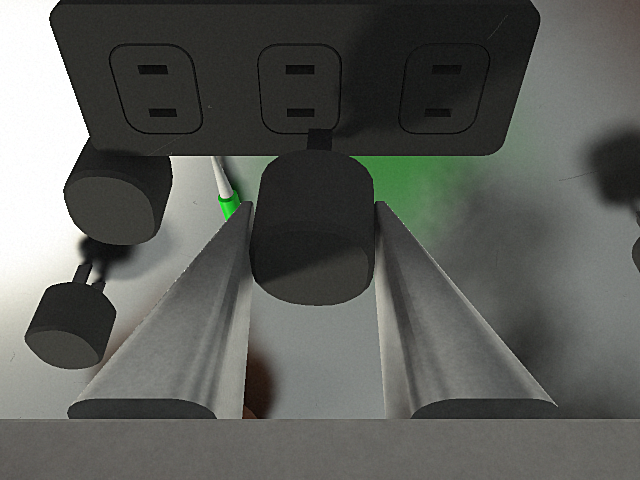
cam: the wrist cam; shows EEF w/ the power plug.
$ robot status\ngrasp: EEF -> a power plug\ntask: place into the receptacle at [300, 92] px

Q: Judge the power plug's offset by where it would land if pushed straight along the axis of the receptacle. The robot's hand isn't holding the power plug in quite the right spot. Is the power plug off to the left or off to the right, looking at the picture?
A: It's off to the right.
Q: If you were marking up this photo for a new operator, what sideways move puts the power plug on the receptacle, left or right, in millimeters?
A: Left, 5.6 mm
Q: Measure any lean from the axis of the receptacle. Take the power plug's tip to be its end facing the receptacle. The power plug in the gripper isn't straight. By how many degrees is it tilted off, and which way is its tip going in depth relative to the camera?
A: 5°, tip toward the camera
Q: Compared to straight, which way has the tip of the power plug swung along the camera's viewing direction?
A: Toward the camera
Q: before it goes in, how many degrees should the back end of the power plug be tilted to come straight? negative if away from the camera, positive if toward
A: +5°
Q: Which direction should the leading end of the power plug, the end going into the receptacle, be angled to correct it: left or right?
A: left
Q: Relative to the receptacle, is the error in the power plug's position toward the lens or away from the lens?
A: Away from the lens
